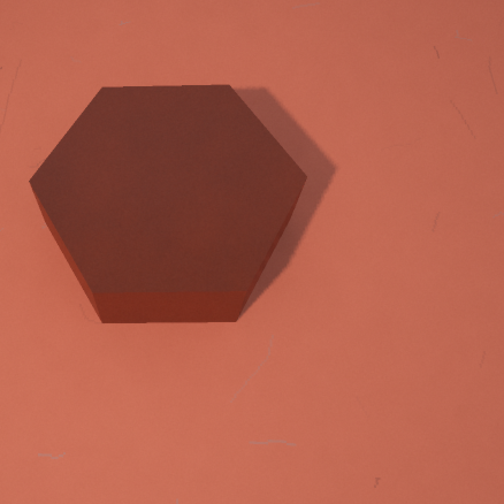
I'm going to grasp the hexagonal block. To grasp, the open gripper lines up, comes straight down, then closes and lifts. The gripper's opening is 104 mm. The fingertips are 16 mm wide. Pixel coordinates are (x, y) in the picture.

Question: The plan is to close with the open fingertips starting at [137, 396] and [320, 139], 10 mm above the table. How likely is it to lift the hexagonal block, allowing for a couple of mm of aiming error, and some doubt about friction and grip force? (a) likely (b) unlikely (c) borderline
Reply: c
